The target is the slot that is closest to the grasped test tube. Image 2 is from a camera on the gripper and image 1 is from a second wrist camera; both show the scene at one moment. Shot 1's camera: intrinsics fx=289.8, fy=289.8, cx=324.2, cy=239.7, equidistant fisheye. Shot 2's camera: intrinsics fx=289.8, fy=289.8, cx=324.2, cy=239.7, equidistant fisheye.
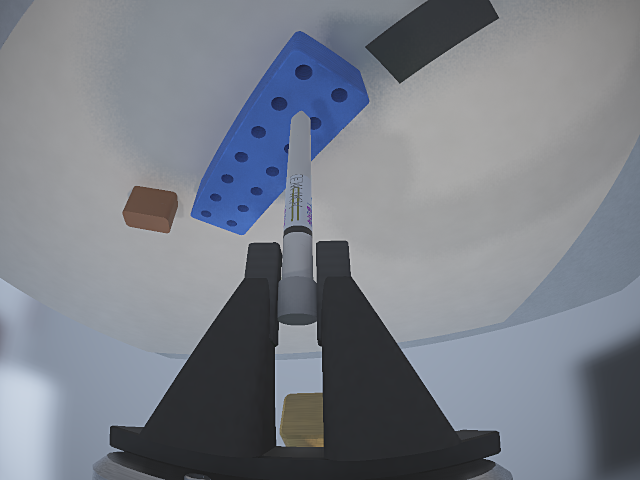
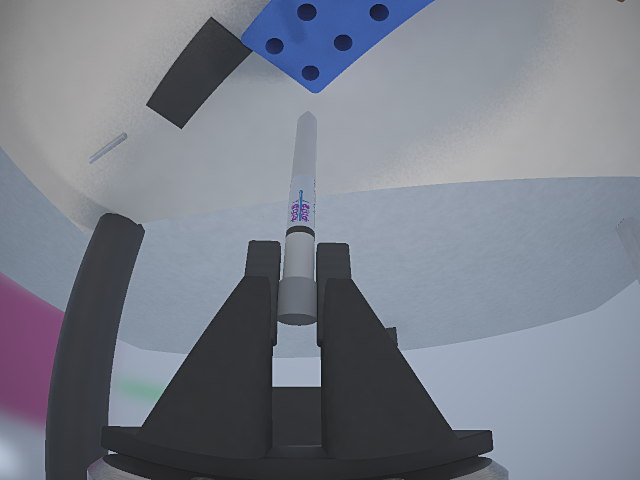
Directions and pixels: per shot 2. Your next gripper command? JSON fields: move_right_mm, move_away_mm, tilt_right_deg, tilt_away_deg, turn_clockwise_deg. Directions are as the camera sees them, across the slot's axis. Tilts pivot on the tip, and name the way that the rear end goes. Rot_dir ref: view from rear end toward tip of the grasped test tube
{"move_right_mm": 0.0, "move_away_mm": 0.1, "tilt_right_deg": 1, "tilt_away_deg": 0, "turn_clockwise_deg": 0}
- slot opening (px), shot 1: [303, 72]
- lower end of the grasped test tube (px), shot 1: [301, 112]
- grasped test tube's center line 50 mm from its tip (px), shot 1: [298, 184]
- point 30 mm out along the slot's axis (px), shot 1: [302, 93]
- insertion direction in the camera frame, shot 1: [-0.03, -0.83, 0.55]
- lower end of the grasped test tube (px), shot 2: [308, 113]
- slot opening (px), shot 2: [310, 73]
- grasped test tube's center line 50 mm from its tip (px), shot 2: [303, 184]
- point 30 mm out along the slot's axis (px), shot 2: [309, 94]
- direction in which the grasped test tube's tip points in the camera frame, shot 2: [-0.01, -0.83, 0.55]
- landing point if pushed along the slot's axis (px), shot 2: [310, 72]
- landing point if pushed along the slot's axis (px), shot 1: [303, 72]
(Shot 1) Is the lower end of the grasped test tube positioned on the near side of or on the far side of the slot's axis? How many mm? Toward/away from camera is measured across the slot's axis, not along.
far side, 0.1 mm
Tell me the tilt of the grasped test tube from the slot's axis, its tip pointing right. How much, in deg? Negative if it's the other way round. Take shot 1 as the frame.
-1
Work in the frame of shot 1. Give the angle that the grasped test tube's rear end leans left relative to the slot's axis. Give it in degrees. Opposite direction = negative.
-1
